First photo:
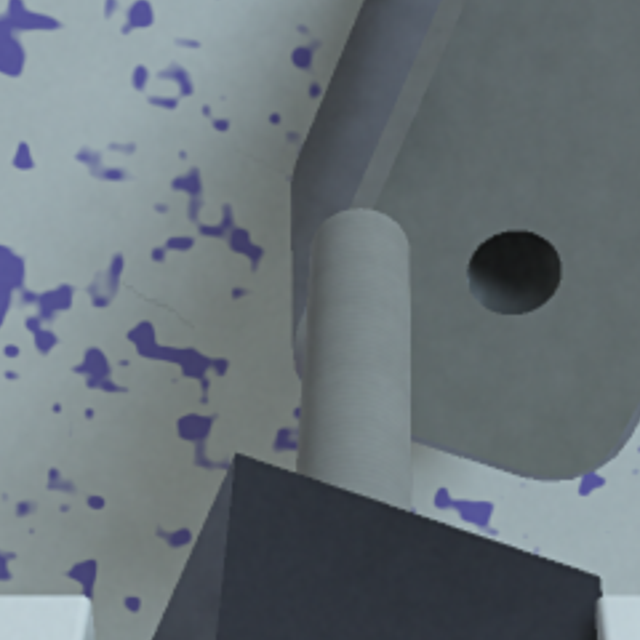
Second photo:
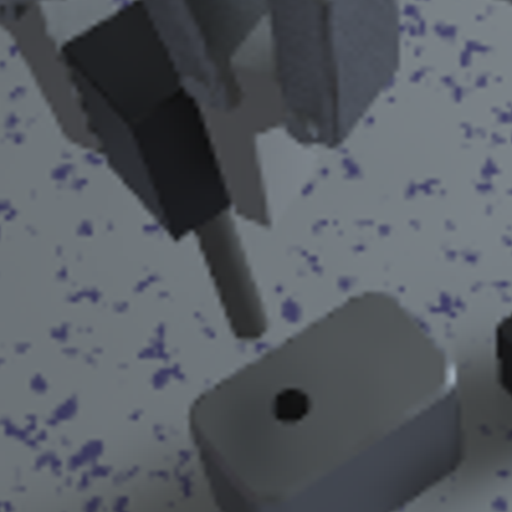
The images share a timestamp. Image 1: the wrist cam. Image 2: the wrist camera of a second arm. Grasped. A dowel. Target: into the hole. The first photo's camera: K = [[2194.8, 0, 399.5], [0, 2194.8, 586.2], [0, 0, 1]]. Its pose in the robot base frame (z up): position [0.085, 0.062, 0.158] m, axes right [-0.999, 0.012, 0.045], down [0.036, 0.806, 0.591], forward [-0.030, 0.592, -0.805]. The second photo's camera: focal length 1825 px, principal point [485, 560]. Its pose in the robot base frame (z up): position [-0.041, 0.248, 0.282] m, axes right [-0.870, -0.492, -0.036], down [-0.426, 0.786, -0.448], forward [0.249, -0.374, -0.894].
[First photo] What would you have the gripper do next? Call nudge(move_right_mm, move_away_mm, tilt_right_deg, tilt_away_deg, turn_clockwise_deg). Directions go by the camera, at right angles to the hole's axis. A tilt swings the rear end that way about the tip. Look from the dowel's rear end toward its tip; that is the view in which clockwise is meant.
nudge(9.7, 7.2, 3, -1, 0)

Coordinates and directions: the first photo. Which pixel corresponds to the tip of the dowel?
[360, 253]

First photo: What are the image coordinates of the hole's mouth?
[514, 273]

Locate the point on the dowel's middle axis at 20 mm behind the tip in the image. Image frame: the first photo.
[354, 430]

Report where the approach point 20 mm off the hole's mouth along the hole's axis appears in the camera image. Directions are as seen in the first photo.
[543, 432]

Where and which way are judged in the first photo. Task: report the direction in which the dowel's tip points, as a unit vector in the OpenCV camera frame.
[0.00, -0.61, 0.79]

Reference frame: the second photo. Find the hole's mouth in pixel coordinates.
[290, 405]

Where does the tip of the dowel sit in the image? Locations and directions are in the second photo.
[249, 325]

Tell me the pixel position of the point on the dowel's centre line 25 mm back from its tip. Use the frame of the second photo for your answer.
[216, 231]

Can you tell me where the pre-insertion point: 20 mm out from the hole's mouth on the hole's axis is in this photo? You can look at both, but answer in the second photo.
[273, 337]

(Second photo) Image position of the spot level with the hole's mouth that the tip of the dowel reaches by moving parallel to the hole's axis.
[257, 352]

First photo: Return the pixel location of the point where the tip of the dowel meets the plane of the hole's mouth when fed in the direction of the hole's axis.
[356, 195]

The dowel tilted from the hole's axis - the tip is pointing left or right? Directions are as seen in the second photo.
Right

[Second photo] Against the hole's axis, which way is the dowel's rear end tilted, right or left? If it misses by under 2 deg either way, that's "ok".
Left
